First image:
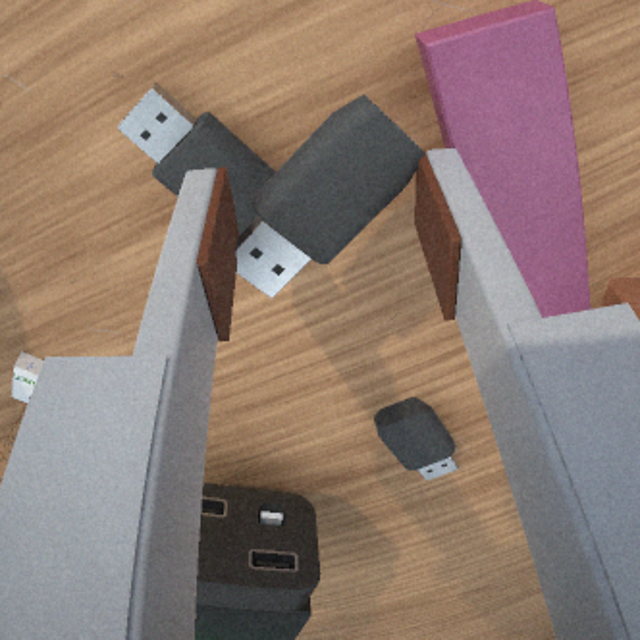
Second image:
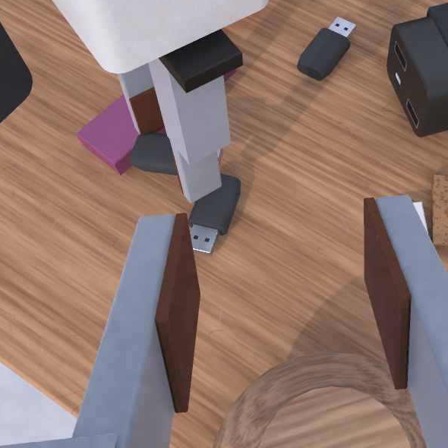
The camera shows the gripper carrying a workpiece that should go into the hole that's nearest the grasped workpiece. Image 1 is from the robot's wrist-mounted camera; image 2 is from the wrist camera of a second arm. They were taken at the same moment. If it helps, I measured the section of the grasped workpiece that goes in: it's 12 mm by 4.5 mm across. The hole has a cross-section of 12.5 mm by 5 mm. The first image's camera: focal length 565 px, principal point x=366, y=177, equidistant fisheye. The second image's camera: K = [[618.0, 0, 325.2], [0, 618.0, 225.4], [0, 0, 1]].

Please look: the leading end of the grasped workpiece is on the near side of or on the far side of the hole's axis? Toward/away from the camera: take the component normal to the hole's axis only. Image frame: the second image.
near side
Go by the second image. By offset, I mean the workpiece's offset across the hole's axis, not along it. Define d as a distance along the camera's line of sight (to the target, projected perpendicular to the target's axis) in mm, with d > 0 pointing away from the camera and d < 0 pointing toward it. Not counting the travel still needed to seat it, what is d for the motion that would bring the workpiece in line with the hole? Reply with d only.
3
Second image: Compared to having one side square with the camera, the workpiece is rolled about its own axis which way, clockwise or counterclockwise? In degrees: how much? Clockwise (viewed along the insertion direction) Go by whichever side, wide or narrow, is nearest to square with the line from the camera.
counterclockwise, 29°
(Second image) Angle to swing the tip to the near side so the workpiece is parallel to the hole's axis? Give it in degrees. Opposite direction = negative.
-22
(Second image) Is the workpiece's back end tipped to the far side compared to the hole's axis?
yes
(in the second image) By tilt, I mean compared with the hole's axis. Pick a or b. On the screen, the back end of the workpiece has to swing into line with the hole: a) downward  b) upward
a
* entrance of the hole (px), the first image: x=203, y=505
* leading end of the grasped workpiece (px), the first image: x=247, y=275
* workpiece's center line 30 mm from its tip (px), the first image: x=357, y=162
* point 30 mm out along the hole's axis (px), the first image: x=212, y=451
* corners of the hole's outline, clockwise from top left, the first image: x=183, y=495, x=224, y=501, x=223, y=515, x=182, y=509
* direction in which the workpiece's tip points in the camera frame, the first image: [-0.69, 0.71, 0.14]
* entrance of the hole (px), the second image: x=412, y=113
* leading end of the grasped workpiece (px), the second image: x=219, y=160
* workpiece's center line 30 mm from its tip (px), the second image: x=156, y=152
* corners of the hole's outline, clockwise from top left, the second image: x=408, y=99, x=418, y=120, x=416, y=127, x=407, y=106
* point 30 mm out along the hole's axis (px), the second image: x=352, y=129
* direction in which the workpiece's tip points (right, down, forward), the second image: [0.98, 0.13, -0.17]
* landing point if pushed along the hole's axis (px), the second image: x=413, y=108
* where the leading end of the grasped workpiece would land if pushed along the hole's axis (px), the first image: x=202, y=516
